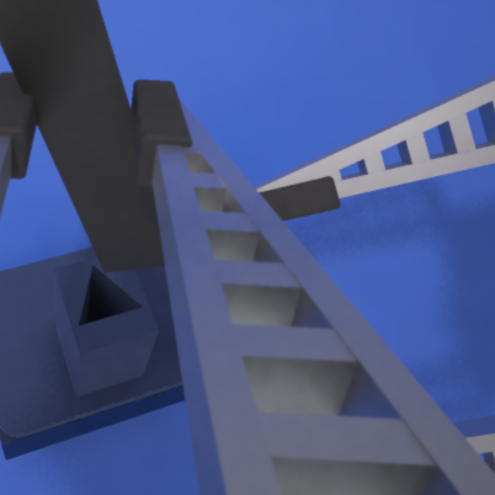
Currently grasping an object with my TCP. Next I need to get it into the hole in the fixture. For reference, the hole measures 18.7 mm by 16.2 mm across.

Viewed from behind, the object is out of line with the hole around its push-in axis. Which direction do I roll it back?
Counterclockwise
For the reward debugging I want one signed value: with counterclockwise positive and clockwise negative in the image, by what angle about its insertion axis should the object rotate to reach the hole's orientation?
20°
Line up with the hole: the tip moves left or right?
left
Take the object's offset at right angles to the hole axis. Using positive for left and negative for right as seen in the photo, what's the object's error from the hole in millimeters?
-6.5 mm
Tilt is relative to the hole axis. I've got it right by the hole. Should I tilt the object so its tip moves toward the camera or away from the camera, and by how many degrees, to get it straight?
Tip away from the camera, 4°
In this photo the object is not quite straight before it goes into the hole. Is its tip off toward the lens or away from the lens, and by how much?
Toward the lens, 4°
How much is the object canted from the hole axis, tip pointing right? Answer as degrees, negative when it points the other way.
+20
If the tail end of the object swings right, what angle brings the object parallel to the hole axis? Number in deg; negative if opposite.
+20
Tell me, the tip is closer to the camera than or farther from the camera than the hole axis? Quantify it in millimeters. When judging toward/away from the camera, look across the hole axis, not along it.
7.8 mm closer
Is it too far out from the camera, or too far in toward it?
Too far in toward the camera, 7.8 mm.
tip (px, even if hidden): [141, 251]
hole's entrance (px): [104, 298]
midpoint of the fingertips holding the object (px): [85, 97]
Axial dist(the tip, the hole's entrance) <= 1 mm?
no
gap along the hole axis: 44.4 mm
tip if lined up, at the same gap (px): [117, 214]
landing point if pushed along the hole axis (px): [122, 330]
